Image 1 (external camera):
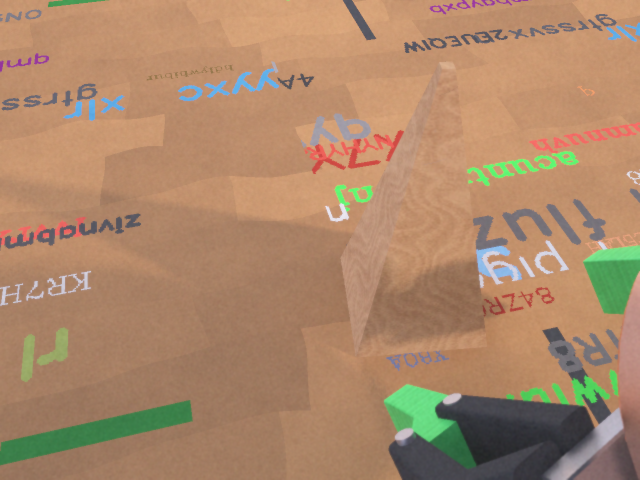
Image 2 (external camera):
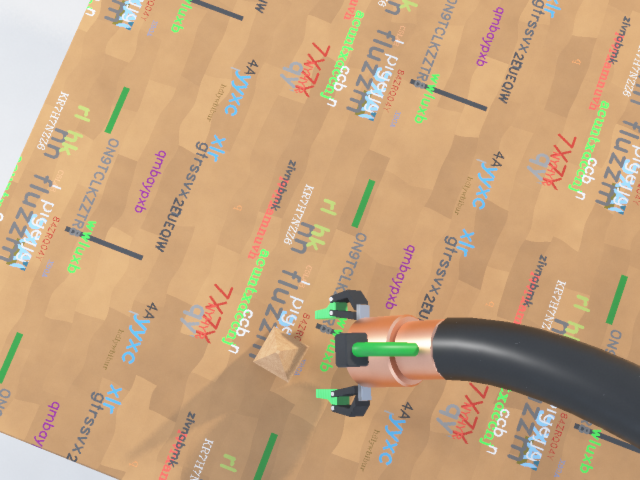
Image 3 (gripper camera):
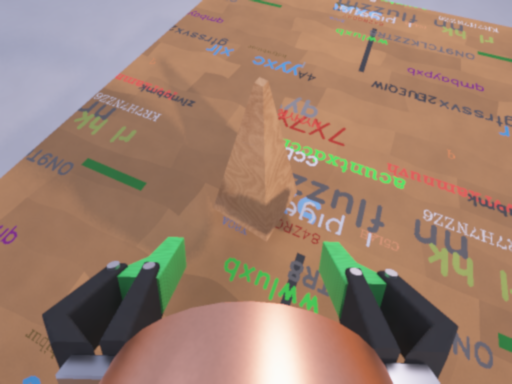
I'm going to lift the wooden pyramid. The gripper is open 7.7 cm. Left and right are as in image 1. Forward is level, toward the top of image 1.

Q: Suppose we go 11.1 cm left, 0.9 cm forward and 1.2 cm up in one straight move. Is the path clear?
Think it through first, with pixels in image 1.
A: Path of the gripper's tip: [514, 345] to [151, 299]
Height above the table: 2.5 cm to 3.8 cm
After 3.9 cm, a finger hits the wooden pyramid at [469, 247].
Answer: No
